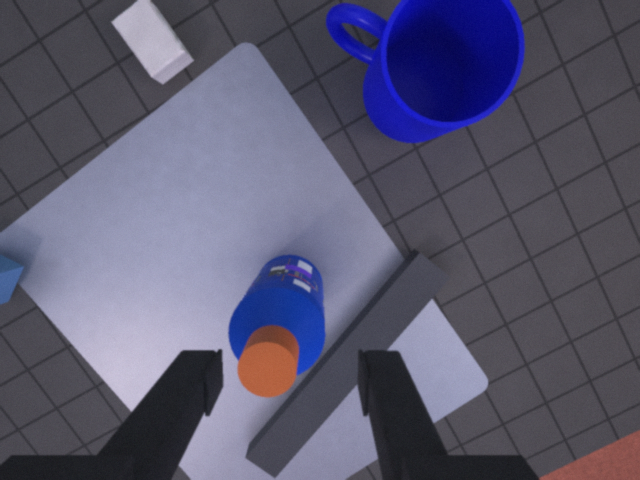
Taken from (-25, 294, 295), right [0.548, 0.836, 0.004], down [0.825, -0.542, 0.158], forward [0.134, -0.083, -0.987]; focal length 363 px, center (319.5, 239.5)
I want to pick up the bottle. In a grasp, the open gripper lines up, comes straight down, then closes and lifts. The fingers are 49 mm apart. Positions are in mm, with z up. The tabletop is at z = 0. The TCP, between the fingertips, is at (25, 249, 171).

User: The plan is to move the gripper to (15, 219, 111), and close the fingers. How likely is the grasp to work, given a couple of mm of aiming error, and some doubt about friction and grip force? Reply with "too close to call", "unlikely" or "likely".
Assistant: unlikely

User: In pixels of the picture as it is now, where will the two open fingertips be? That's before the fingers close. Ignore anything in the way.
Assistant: (196, 324) and (288, 324)

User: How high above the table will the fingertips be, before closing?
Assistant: 111 mm

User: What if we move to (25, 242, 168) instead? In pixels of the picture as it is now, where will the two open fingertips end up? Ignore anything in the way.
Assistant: (209, 373) and (340, 373)

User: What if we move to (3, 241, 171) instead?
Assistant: (170, 331) and (307, 332)

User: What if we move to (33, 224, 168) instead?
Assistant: (183, 415) and (312, 415)
